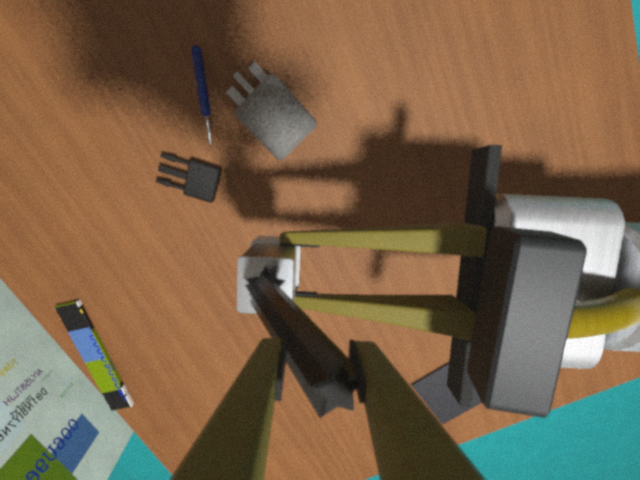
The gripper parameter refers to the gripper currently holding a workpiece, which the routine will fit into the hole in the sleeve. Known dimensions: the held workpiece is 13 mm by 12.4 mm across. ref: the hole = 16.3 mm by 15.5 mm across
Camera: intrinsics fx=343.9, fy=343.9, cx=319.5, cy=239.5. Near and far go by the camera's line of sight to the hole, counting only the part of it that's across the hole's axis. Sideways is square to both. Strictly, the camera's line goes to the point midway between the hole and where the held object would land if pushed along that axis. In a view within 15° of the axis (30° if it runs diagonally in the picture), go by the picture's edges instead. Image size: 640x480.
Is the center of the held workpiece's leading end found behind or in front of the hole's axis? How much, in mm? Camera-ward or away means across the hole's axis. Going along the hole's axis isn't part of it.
Behind, 1 mm
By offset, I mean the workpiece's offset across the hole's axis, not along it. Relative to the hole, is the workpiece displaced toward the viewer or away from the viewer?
Away from the viewer
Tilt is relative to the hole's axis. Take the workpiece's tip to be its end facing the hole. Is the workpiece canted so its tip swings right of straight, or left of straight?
Left
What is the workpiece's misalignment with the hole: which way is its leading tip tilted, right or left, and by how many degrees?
Left, 19 degrees
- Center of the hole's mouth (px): (265, 286)
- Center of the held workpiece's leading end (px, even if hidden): (260, 288)
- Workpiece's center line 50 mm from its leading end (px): (299, 339)
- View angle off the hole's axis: 17°
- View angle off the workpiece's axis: 21°
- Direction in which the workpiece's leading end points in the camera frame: [-0.38, -0.15, 0.91]
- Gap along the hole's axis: 2 mm
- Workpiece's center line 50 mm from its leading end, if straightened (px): (233, 340)
